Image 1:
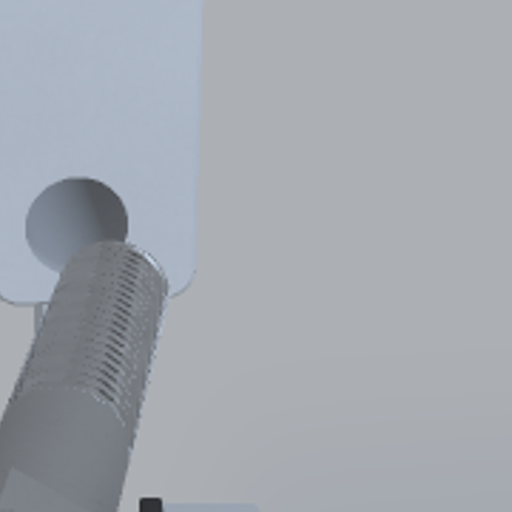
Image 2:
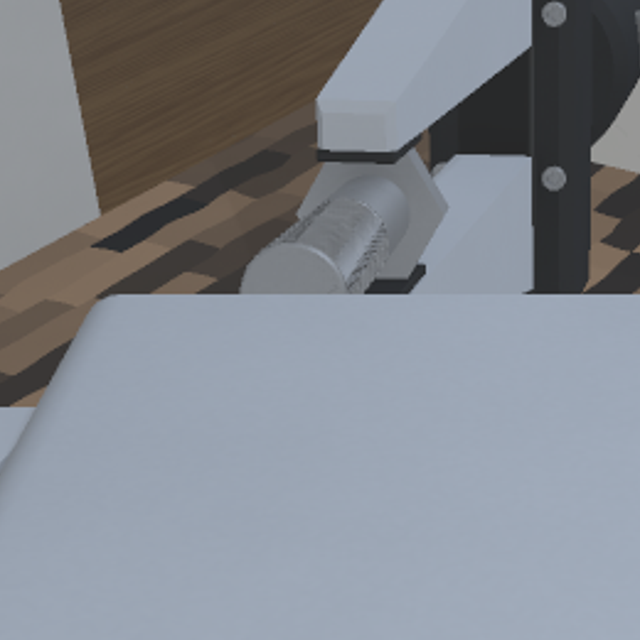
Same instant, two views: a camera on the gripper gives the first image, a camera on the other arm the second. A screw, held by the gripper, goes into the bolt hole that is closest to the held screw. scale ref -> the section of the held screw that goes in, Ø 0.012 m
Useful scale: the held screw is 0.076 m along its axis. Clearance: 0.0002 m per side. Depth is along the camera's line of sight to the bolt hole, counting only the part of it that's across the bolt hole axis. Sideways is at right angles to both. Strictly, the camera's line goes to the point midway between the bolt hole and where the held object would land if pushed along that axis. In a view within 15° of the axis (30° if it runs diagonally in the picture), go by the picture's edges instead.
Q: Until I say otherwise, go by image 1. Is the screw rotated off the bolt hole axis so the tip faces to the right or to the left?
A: right
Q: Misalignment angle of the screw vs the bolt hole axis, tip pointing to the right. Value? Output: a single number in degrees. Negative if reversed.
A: 13
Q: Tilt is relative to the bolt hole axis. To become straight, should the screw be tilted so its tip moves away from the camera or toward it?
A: It should be tilted so its tip moves toward the camera.
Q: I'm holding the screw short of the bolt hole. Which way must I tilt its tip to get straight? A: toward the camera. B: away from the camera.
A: A
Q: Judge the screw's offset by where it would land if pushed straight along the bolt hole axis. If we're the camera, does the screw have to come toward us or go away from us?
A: away from us
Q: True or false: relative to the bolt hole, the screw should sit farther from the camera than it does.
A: True
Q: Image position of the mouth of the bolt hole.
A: [77, 226]
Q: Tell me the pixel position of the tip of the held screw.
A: [113, 292]
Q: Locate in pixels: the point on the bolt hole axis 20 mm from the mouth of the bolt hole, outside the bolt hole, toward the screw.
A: [98, 290]
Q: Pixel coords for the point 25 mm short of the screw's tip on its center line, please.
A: [83, 385]
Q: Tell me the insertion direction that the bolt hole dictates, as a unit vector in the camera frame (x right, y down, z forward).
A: [-0.17, -0.43, 0.89]
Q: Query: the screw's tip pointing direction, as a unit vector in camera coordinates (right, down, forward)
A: [0.08, -0.40, 0.91]
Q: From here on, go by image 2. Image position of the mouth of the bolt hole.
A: [211, 434]
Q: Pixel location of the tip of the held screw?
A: [293, 296]
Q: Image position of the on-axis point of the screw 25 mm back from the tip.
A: [328, 259]
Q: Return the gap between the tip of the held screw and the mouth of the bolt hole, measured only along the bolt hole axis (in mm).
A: 29.8 mm
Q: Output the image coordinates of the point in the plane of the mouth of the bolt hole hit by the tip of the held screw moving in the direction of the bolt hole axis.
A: [251, 432]
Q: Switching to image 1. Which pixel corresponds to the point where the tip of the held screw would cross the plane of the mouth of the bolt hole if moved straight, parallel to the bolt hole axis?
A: [79, 196]
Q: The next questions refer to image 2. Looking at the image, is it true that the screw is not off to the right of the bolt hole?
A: No
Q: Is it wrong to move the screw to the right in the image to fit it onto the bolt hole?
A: Yes
